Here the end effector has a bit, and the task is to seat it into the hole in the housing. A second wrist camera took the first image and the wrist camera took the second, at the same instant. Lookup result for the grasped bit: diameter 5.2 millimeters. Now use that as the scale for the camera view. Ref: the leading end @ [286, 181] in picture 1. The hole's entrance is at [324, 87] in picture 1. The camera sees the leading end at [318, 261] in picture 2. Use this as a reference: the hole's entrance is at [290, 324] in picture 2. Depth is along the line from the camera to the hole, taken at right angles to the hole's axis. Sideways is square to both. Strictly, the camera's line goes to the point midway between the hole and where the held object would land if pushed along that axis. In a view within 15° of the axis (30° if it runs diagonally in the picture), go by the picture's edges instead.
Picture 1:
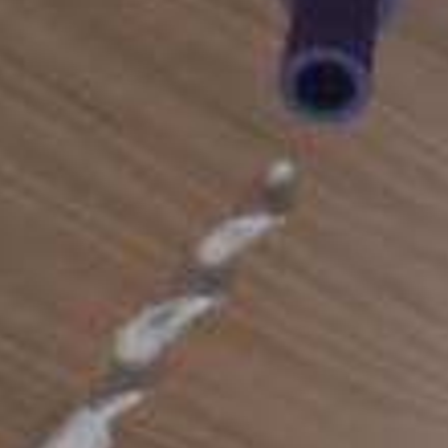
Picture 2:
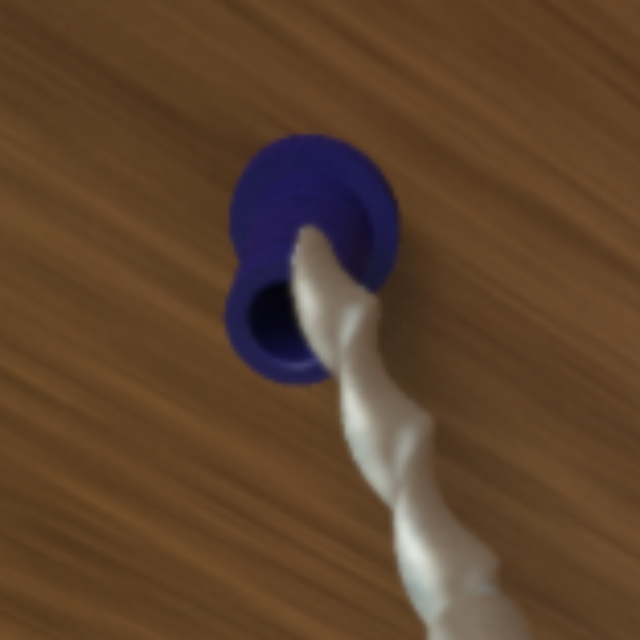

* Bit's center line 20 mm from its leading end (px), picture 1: [190, 297]
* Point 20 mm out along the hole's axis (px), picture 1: [303, 228]
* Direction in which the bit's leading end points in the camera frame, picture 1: [0.28, -0.38, 0.88]
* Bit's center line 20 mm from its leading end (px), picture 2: [394, 438]
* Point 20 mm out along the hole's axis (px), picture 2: [256, 458]
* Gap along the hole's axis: 6.1 mm
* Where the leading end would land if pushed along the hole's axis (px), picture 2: [326, 227]
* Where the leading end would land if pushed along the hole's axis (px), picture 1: [293, 142]
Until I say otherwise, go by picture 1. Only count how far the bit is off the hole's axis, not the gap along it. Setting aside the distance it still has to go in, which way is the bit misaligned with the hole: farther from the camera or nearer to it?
Farther
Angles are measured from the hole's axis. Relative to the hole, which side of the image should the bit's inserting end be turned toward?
Left
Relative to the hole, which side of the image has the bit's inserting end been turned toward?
Right
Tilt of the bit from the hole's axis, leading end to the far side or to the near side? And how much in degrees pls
7° to the far side
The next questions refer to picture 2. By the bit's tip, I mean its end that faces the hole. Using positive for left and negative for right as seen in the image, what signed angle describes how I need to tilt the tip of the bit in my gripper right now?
-19°
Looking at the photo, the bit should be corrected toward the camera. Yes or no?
No
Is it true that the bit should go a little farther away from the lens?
Yes
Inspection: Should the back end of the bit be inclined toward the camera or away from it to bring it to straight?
The back end should be inclined 3° toward the camera.
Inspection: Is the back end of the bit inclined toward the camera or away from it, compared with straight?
The back end is inclined 3° away from the camera.
